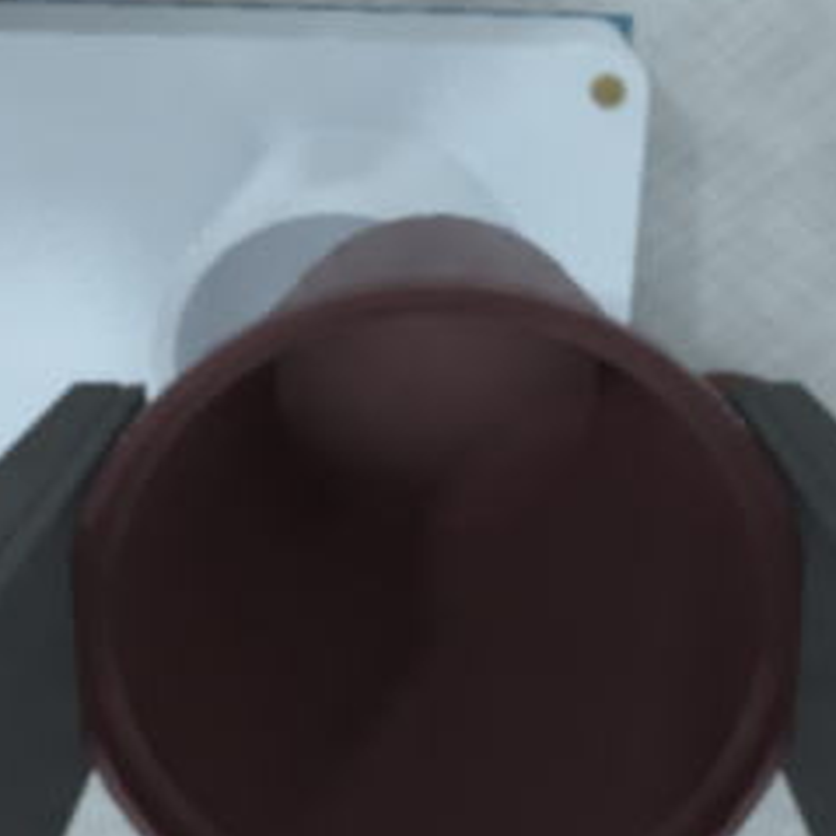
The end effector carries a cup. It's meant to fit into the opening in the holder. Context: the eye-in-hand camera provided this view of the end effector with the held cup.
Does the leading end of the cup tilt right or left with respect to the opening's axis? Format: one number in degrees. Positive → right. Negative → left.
-1

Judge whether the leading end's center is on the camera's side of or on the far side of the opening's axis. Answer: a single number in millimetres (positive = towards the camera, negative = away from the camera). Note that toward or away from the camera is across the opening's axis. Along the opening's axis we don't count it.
9.5

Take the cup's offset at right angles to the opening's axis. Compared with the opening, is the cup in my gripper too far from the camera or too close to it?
It's too close to the camera.

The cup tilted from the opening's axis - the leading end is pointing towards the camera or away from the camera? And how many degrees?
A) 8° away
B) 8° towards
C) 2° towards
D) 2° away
A

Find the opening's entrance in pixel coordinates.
(340, 369)

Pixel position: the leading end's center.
(437, 377)

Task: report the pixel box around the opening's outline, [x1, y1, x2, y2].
[174, 214, 507, 509]

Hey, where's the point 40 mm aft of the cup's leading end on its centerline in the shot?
(437, 626)

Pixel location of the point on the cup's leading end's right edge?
(602, 401)

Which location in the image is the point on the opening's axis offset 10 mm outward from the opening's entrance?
(329, 417)

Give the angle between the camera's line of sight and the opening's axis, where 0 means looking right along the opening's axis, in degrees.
31°

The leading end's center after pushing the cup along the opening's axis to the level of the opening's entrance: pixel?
(441, 311)
